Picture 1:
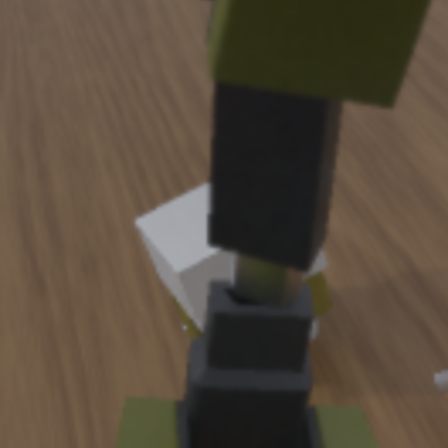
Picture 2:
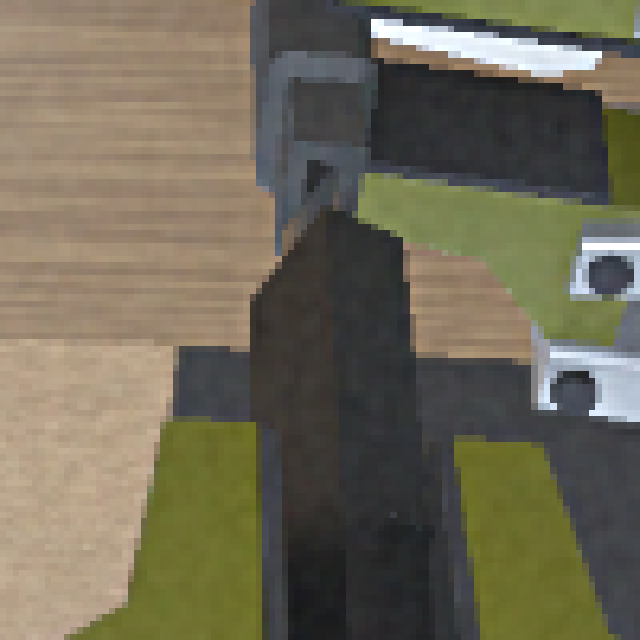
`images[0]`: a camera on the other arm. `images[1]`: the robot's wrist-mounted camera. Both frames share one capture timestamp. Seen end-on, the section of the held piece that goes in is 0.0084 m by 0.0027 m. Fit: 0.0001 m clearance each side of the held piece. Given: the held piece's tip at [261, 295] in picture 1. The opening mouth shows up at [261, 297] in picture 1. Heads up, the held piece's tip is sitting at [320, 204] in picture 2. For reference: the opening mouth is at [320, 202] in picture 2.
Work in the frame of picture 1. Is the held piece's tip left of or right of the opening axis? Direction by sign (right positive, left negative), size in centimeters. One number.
0.0

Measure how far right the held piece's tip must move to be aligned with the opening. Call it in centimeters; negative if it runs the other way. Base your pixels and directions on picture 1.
0.0

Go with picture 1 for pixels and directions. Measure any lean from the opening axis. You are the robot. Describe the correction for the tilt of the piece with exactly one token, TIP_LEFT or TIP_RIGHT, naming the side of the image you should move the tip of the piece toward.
TIP_LEFT

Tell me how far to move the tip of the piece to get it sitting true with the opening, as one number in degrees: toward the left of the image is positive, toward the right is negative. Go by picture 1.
3°

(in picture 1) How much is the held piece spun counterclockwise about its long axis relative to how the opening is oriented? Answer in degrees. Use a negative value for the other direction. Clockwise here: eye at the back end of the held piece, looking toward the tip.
-24

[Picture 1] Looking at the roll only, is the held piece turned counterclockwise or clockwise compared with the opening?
Clockwise
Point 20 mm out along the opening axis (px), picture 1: [284, 147]
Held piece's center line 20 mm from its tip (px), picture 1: [275, 144]
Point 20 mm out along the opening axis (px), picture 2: [332, 376]
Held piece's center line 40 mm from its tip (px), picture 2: [341, 609]
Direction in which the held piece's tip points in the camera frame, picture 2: [0.07, -0.76, 0.64]
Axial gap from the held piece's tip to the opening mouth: 0.0 cm
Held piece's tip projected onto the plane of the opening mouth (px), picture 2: [320, 202]
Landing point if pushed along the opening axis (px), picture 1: [261, 297]
